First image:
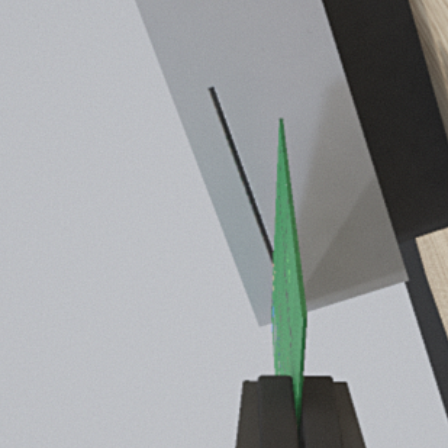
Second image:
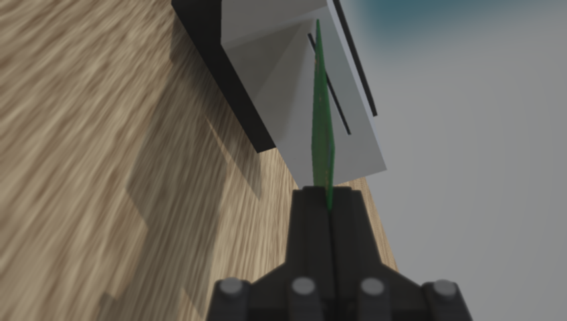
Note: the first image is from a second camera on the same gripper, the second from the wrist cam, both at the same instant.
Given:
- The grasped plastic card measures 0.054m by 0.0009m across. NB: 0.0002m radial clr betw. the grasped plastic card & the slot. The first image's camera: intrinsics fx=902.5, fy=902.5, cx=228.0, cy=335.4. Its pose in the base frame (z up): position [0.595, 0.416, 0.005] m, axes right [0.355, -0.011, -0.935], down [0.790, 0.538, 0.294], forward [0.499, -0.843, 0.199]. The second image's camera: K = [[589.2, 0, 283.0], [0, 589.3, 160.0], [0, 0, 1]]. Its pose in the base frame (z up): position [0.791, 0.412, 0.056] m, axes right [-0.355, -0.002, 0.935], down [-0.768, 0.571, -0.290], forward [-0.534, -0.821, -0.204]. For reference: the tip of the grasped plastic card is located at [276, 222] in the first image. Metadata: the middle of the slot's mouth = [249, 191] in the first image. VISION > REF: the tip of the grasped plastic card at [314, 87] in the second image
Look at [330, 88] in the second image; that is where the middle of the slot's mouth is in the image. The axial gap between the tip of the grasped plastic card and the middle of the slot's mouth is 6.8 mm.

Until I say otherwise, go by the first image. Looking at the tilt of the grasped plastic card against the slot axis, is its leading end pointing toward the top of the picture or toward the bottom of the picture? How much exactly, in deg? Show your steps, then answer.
Leading end at [276, 222]
50 mm back along its center line: [286, 334]
If it were straight, that would be at [269, 290]
The difference has a component of 45.6 px toward the bottom of the picture
At about 4.69 px/mm, that's 45.6 / 4.69 = 9.7 mm
Its rear end leans asin(9.7 / 50) = 11° that way, so its leading end points toward the top of the picture
Final answer: up, 11°
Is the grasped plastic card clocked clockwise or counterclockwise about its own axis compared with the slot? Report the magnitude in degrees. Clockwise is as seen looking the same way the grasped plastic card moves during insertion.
clockwise, 21°
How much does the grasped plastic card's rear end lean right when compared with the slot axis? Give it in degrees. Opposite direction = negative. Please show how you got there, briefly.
Leading end at [276, 222]
50 mm back along its center line: [286, 334]
If it were straight, that would be at [269, 290]
The difference has a component of 17.4 px right
At about 5.02 px/mm, that's 17.4 / 5.02 = 3.5 mm
Its rear end leans asin(3.5 / 50) = 4° that way, so its leading end points left
Final answer: 4
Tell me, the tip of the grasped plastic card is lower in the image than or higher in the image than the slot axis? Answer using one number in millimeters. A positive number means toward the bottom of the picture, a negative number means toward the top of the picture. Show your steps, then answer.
Leading end at [276, 222], slot at [249, 191]
Gap along the axis ≈ 6.8 mm
Pushed straight in, it lands at [277, 215]
Its miss has a component of 23.6 px toward the bottom of the picture
Scale that way ≈ 3.86 px/mm
Offset = 23.6 / 3.86 = 6.1 mm
Final answer: 6.1
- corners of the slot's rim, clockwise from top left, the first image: [209, 92], [215, 90], [285, 283], [280, 285]
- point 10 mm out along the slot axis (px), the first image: [246, 201]
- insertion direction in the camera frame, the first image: [0.08, -0.38, 0.92]
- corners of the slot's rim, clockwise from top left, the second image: [307, 36], [311, 35], [350, 132], [347, 133]
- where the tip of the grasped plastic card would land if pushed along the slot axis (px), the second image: [313, 76]
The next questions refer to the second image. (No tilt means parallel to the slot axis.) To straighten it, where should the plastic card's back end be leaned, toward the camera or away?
It should be leaned away from the camera.
